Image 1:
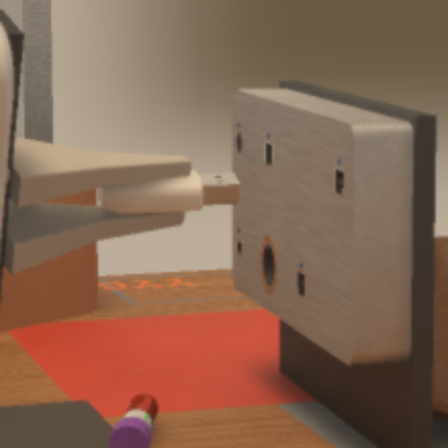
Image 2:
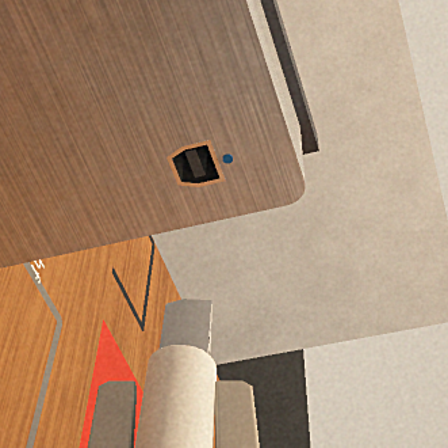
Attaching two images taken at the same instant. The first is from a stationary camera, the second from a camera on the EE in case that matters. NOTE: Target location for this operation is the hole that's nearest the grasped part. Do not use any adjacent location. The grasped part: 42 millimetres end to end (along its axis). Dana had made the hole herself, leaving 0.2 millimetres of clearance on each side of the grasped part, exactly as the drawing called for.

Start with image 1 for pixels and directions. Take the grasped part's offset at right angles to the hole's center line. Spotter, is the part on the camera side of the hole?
Yes
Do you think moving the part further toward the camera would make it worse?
Yes
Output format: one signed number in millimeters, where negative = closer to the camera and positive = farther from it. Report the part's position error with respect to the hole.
-4.6
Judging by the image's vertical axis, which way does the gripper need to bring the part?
Up
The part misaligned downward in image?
Yes
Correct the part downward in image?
No
